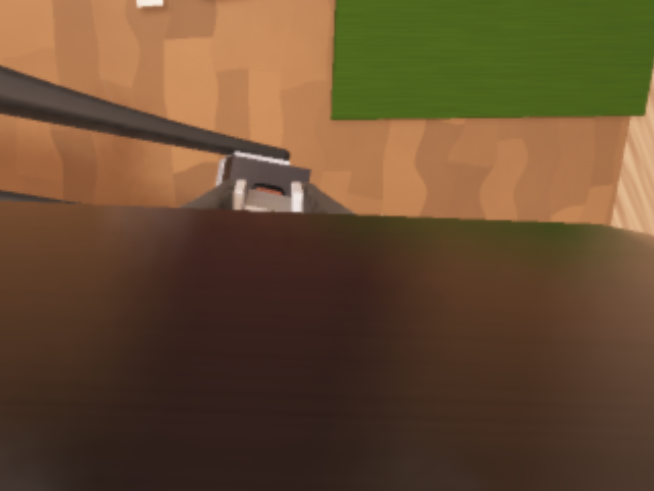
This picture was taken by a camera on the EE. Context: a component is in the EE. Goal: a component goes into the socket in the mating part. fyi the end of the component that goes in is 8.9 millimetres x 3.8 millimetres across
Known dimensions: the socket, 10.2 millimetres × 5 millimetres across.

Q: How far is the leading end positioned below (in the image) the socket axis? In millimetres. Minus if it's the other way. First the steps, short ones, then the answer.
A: Leading end at (268, 194), socket at (267, 193)
Gap along the axis ≈ 0.9 mm
Pushed straight in, it lands at (267, 194)
Its miss has a component of 1.4 px down in the image
Scale that way ≈ 3.52 px/mm
Offset = 1.4 / 3.52 = 0.4 mm
Answer: 0.4
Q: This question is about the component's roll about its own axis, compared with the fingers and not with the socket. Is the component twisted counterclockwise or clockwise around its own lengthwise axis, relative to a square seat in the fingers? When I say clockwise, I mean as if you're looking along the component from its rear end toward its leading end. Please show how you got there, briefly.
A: Across its leading end, its midline runs from (257, 192) to (279, 196)
Square in the fingers, that would run from (257, 194) to (279, 195)
So it's rolled about 10° clockwise
Answer: clockwise
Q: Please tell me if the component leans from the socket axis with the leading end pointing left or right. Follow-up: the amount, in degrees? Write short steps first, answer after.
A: Leading end at (268, 194)
20 mm back along its center line: (267, 208)
If it were straight, that would be at (286, 193)
The difference has a component of 17.8 px left
At about 3.78 px/mm, that's 17.8 / 3.78 = 4.7 mm
Its rear end leans asin(4.7 / 20) = 14° that way, so its leading end points right
Answer: 14 degrees right
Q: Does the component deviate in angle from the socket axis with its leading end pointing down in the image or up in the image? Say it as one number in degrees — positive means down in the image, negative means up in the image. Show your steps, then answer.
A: Leading end at (268, 194)
20 mm back along its center line: (267, 208)
If it were straight, that would be at (286, 193)
The difference has a component of 14.9 px down in the image
At about 3.9 px/mm, that's 14.9 / 3.9 = 3.8 mm
Its rear end leans asin(3.8 / 20) = 11° that way, so its leading end points up in the image
Answer: -11
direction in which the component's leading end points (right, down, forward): [0.00, -0.20, 0.98]
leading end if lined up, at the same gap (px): (268, 193)
